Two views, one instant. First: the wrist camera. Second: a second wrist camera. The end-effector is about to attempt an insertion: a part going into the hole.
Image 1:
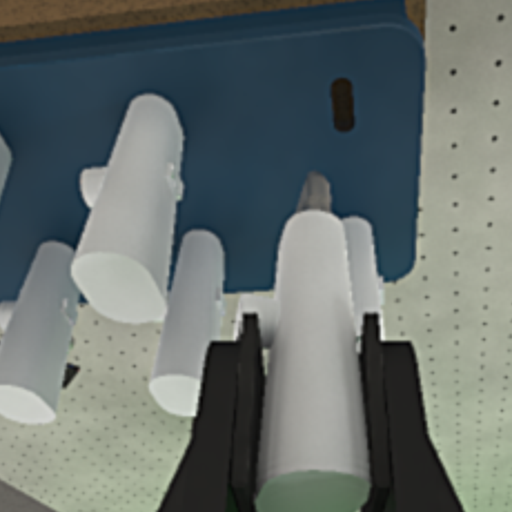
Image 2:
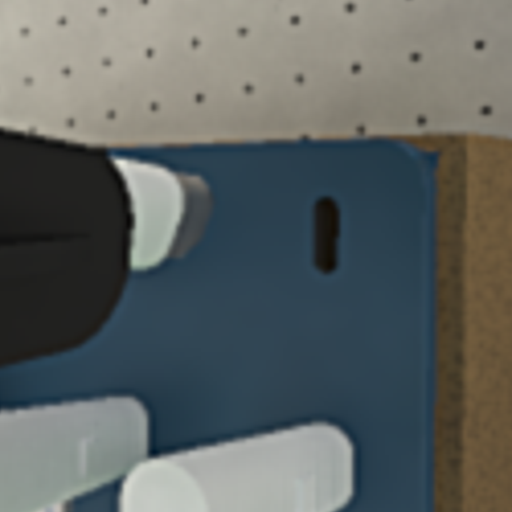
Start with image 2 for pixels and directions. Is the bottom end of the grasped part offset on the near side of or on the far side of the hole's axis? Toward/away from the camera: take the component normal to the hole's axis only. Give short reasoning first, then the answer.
Image 2: leading end at (200, 217), hole at (325, 235)
Image 1: leading end at (310, 188), hole at (342, 106)
Let g be the gap along the axis, d the offset away from image 2's camera, and s the offset downward in image 2
s ≈ -3.4 mm
In image 2 it looks 18.0 mm out along the axis: 0.44 g + 0.9 d + 0.02 s = 18.0
In image 1 it looks 13.4 mm out along the axis: 0.56 g + 0.07 d + 0.83 s = 13.4
Solving: g = 28.2 mm, d = 6.3 mm
Answer: Far side
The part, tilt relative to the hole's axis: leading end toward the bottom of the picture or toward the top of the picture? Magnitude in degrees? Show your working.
Leading end at (200, 217)
10 mm back along its center line: (162, 217)
If it were straight, that would be at (162, 218)
The difference has a component of 1.5 px toward the top of the picture
At about 7.07 px/mm, that's 1.5 / 7.07 = 0.2 mm
Its tail end leans asin(0.2 / 10) = 1° that way, so its leading end points toward the bottom of the picture
Answer: Down, 1 deg
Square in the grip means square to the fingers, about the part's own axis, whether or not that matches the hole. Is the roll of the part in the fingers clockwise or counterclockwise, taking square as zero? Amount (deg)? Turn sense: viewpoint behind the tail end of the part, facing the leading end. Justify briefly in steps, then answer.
Across its leading end, its midline runs from (191, 242) to (209, 192)
Square in the fingers, that would run from (197, 244) to (203, 191)
So it's rolled about 15° clockwise
Answer: Clockwise, 15 deg
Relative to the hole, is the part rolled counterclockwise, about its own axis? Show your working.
Across its leading end, its midline runs from (191, 242) to (209, 192)
Matched to the hole, that would run from (200, 244) to (201, 190)
So it's rolled about 22° clockwise
Answer: No
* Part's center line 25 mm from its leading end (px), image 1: (311, 291)
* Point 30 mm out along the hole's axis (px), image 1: (346, 204)
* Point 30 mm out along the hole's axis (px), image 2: (231, 240)
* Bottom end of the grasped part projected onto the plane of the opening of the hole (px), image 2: (291, 215)
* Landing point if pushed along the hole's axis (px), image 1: (311, 95)
